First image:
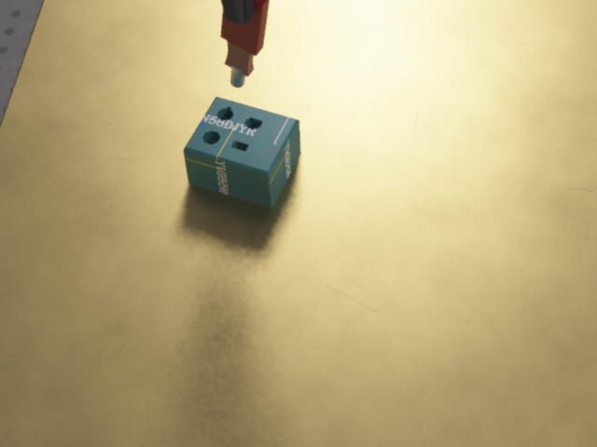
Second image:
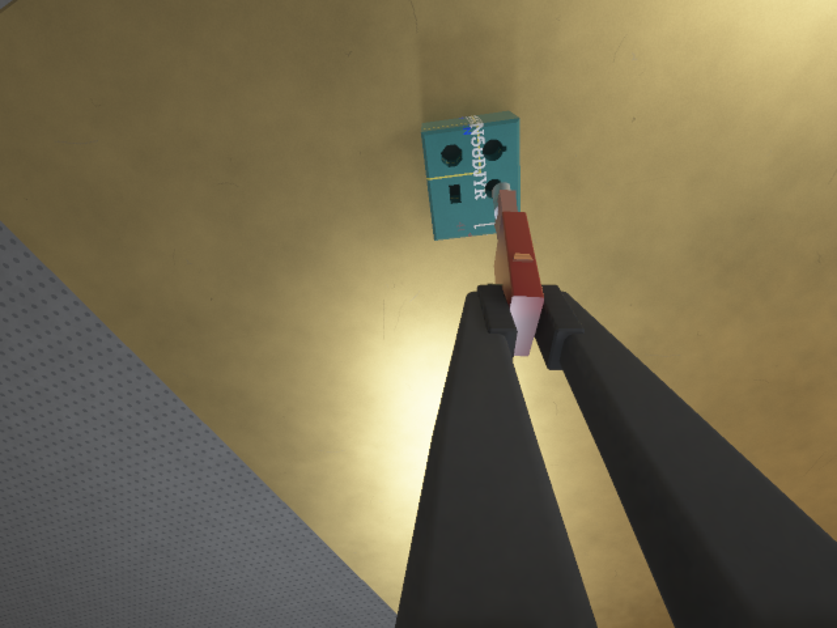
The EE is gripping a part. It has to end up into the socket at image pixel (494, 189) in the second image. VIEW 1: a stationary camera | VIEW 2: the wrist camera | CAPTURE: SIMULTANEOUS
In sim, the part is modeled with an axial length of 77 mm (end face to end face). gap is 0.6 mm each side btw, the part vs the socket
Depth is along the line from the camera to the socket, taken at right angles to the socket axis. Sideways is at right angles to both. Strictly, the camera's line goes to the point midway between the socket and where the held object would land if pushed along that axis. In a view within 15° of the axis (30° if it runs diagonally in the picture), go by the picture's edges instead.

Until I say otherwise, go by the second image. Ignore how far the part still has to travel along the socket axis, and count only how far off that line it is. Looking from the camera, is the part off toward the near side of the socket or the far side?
Near side

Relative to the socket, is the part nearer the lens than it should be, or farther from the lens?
Nearer

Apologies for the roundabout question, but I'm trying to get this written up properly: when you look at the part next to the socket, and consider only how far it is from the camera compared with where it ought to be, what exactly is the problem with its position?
It's too close to the camera

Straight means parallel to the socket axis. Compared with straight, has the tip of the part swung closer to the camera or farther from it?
closer

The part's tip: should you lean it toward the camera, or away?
away

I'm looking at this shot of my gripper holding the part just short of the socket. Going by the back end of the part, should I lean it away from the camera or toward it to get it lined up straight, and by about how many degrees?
Toward the camera, 8°

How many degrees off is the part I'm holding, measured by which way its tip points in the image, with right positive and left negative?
9°

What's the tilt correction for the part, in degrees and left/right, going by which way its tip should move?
9° left

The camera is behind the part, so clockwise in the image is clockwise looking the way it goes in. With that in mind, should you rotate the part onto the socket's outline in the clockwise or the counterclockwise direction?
Rotate it in the counterclockwise direction.

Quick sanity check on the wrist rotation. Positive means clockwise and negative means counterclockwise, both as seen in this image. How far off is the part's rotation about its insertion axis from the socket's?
8°
